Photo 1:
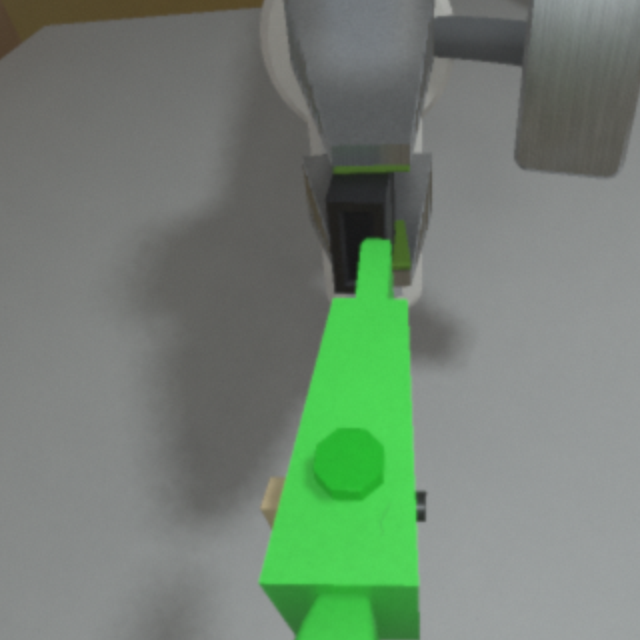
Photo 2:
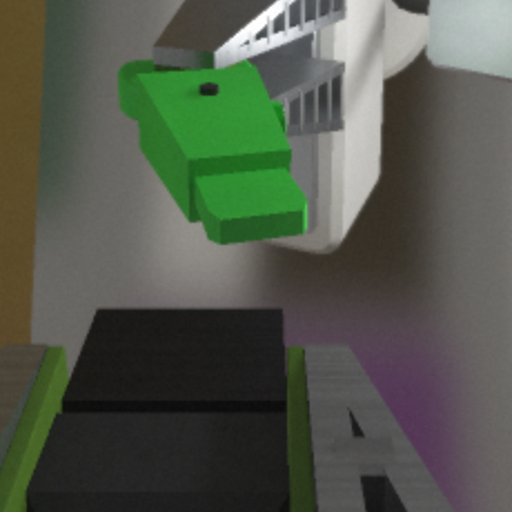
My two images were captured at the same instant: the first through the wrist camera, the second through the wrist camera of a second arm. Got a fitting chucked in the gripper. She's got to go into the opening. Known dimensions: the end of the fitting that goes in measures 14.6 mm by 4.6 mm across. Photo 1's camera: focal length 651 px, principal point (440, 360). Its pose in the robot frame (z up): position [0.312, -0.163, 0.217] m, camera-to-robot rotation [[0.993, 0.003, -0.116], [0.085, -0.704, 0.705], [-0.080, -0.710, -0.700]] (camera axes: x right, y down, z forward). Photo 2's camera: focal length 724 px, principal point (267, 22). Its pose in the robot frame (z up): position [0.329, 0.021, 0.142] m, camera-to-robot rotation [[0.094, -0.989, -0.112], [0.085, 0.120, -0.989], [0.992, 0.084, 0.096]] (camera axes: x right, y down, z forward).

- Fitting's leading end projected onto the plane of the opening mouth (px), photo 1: (387, 213)
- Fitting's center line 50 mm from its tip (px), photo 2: (202, 115)
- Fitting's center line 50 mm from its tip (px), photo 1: (354, 566)
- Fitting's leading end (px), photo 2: (262, 227)
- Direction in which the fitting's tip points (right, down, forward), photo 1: [0.01, -0.82, 0.58]
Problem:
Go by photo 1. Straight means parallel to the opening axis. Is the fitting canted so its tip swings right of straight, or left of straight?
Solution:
Left
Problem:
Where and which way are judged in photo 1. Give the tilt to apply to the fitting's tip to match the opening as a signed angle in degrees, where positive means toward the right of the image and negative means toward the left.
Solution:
+3°
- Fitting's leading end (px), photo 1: (379, 265)
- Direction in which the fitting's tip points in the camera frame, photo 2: [0.25, 0.19, -0.95]
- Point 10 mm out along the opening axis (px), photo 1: (353, 278)
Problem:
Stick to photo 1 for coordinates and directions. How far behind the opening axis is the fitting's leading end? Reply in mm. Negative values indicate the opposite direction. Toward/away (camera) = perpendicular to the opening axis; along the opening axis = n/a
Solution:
-9.2
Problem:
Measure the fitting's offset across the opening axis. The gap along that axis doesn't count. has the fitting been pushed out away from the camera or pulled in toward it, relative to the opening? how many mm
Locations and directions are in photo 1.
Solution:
pulled in toward the camera, 9.2 mm
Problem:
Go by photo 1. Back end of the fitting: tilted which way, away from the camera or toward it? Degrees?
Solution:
Away from the camera, 14°
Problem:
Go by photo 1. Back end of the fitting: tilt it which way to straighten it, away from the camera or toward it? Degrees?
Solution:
Toward the camera, 14°
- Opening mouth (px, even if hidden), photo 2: (191, 349)
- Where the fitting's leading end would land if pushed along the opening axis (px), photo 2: (262, 304)
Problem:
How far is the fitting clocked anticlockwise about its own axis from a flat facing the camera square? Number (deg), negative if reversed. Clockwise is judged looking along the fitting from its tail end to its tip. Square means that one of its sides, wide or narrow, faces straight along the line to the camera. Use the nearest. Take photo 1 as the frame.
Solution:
6
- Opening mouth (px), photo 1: (358, 250)
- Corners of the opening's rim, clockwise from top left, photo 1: (342, 215), (369, 215), (373, 283), (348, 282)
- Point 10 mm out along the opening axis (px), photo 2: (199, 300)
